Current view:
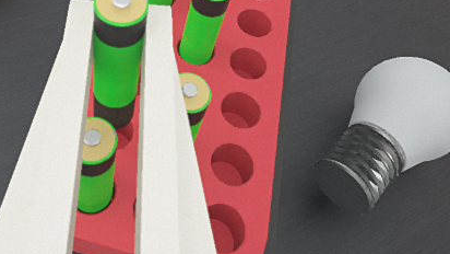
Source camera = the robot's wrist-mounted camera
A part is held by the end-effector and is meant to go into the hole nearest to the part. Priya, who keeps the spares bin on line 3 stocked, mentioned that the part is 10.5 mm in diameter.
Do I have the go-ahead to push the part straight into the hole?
Yes. It's lined up and straight, so slide it straight in.
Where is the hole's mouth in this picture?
[112, 129]
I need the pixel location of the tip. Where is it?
[113, 111]
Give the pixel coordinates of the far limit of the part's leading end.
[114, 94]
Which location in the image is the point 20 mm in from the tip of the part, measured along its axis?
[116, 70]
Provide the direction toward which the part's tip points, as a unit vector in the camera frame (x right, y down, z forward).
[-0.12, 0.62, 0.77]
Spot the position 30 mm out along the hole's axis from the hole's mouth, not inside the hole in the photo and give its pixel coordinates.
[116, 72]
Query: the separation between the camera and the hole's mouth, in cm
14.1 cm
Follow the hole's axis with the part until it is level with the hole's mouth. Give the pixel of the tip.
[112, 131]
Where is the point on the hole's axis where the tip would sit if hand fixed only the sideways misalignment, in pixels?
[113, 109]
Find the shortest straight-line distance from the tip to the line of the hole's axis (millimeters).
0.5 mm
